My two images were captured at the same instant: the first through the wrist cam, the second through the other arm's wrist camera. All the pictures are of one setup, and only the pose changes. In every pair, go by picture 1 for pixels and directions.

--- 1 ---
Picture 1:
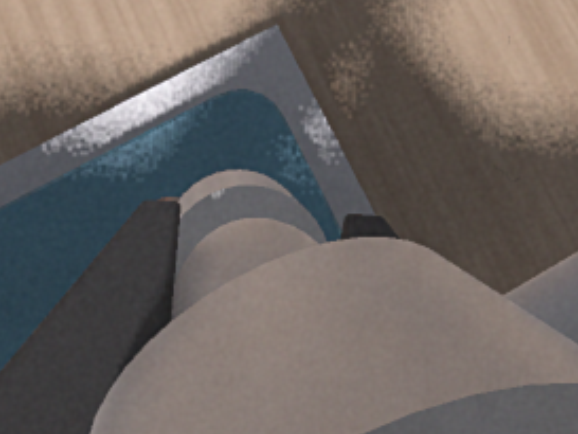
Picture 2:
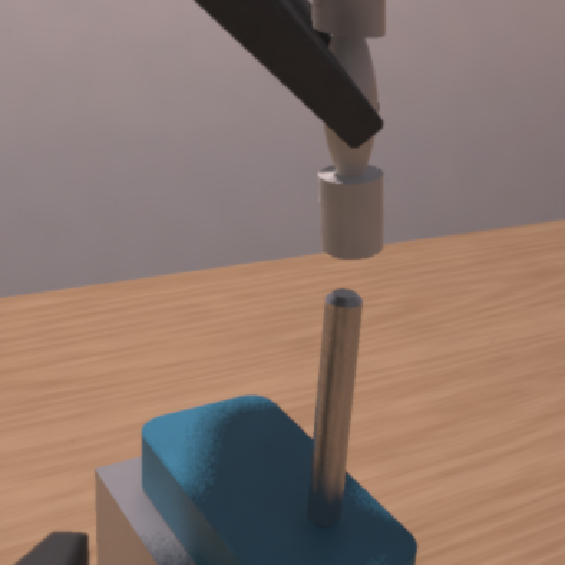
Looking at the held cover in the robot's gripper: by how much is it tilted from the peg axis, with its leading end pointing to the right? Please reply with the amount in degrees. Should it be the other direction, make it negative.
-2
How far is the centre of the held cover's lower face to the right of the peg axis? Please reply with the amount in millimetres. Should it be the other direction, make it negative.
6.5
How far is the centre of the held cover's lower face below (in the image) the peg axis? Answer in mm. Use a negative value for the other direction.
0.2

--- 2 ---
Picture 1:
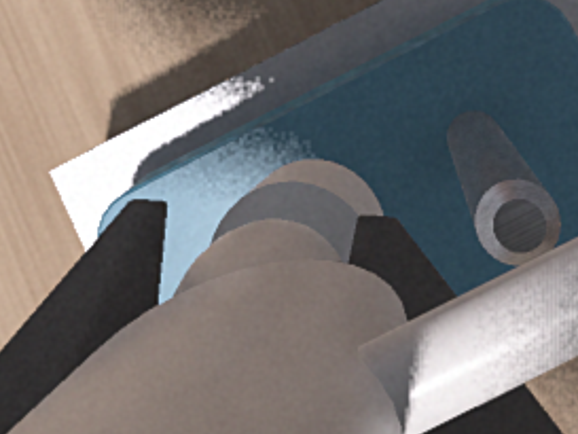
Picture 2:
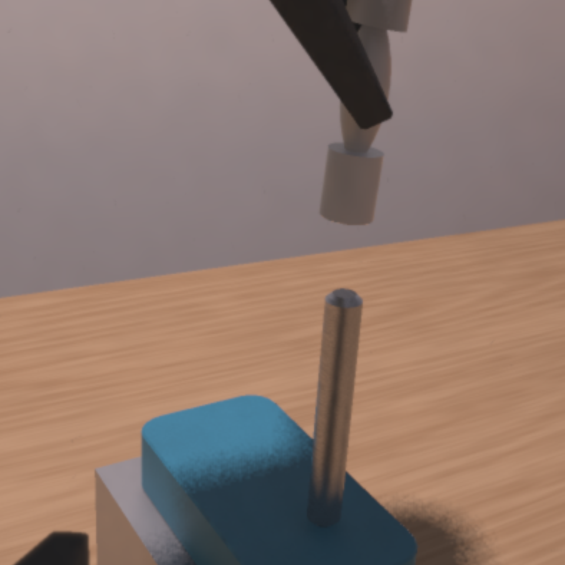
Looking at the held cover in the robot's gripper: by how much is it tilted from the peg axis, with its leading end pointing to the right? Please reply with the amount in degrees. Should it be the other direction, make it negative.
1
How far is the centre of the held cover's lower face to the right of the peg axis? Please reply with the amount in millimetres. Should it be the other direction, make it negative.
-19.7
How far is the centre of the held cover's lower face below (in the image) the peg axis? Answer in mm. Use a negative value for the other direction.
-1.4
